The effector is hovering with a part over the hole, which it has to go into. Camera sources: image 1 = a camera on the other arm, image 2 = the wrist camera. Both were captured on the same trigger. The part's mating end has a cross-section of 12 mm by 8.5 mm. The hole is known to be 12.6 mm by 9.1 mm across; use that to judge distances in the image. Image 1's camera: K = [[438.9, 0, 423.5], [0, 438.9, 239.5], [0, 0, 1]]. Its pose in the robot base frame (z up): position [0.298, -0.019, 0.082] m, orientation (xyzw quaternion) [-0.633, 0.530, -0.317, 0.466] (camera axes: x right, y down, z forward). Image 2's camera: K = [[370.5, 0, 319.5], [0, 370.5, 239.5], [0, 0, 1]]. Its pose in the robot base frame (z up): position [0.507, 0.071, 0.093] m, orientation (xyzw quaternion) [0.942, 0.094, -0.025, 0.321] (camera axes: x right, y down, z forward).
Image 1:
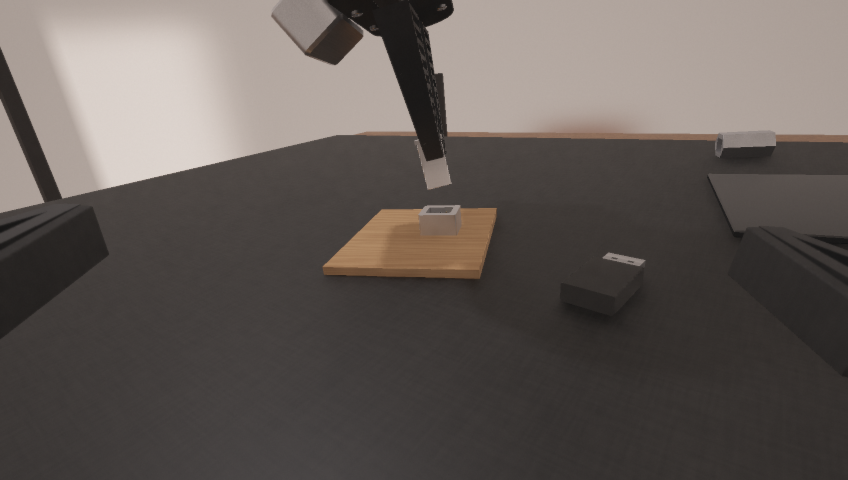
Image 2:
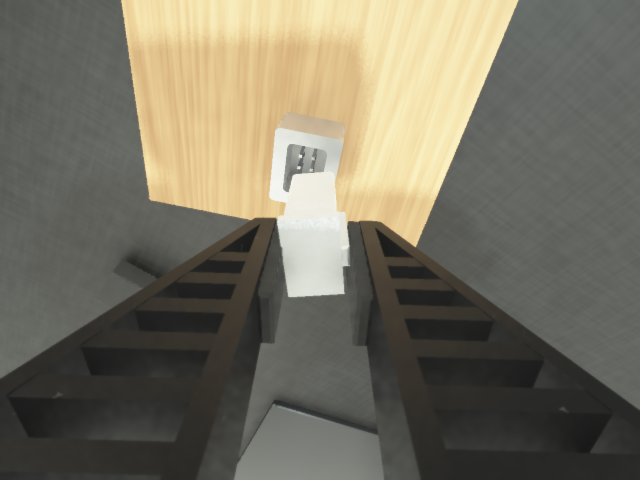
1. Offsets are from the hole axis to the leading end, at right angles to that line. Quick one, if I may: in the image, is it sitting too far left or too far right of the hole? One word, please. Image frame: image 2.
right
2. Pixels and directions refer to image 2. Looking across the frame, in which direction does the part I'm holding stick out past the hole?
To the right.
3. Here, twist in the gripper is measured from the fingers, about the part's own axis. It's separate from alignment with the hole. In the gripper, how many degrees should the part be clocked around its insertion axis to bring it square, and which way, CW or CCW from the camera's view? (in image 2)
6° CW
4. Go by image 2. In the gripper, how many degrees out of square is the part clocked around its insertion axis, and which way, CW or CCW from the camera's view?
6° CCW
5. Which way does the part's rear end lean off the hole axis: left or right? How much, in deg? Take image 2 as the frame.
Right, 3°
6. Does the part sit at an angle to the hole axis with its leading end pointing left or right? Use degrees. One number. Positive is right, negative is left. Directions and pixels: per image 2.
-3
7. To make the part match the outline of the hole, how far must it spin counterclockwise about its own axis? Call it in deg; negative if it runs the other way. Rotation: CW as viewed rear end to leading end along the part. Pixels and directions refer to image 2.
-14
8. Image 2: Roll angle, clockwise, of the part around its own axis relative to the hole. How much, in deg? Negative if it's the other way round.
-14
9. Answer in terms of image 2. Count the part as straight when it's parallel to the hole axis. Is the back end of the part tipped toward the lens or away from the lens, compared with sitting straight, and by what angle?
Toward the lens, 10°
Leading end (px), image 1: (439, 185)
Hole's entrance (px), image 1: (439, 210)
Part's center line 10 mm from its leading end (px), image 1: (434, 166)
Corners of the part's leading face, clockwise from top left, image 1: (427, 187), (450, 181), (451, 184), (427, 190)
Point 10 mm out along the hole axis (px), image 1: (437, 190)
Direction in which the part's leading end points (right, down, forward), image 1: [0.24, 0.94, 0.25]
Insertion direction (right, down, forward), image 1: [0.09, 0.93, 0.36]
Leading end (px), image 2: (315, 200)
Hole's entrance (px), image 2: (304, 171)
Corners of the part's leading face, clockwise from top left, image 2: (292, 174), (333, 170), (337, 224), (298, 227)
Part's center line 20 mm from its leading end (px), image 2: (313, 246)
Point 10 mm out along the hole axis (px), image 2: (297, 193)
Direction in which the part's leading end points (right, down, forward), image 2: [0.01, -0.47, 0.88]
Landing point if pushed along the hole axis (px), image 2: (321, 175)
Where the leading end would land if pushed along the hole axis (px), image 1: (441, 207)
